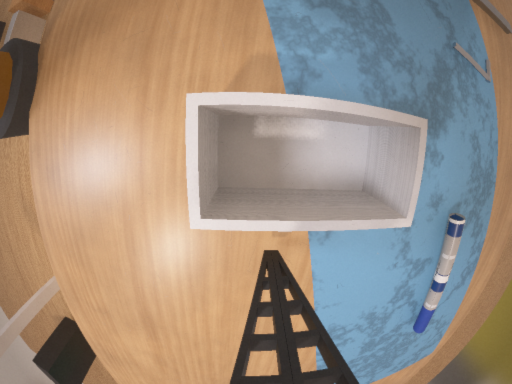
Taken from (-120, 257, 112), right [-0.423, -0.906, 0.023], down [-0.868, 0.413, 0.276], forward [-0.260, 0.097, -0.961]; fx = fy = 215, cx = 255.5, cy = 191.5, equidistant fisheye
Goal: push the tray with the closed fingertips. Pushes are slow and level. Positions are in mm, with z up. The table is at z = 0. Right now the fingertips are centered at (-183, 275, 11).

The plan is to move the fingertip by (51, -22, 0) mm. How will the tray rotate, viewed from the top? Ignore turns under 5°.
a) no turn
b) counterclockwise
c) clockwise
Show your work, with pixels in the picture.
The push goes from (270, 253) to (269, 151).
In the picture, it goes mostly up.
The center of mass is at (305, 157). Projected to the push's height, it's at (300, 155).
The push's line passes left of the center of mass.
Pushing up, left of the center of mass, turns it clockwise.
Answer: c
